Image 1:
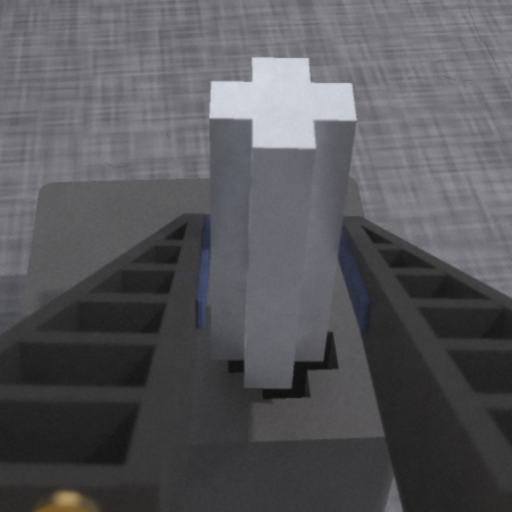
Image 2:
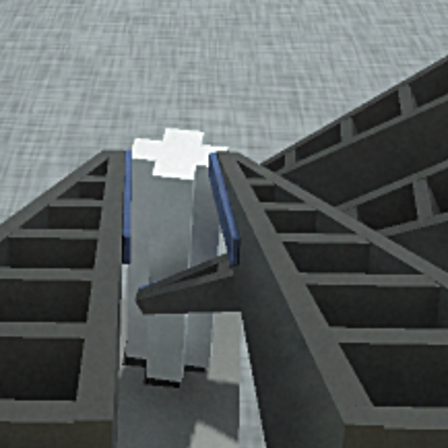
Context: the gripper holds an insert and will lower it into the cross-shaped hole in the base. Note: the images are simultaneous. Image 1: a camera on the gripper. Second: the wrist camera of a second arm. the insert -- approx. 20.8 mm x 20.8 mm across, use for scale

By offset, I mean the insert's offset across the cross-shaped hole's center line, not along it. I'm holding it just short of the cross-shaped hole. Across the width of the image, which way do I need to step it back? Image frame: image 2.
To the left.
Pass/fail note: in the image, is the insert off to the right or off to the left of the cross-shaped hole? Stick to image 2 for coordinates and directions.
Off to the right
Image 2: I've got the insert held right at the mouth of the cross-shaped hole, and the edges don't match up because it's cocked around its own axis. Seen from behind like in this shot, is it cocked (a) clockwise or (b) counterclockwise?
a
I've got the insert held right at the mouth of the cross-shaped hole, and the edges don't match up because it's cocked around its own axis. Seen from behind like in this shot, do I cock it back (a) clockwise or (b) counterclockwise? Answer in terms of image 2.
b
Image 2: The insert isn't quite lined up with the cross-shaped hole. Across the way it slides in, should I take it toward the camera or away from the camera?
away
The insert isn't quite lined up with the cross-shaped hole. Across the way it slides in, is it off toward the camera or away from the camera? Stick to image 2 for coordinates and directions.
toward
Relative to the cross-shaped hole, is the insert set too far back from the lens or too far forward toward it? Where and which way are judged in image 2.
Too far forward toward the lens, 3 mm.
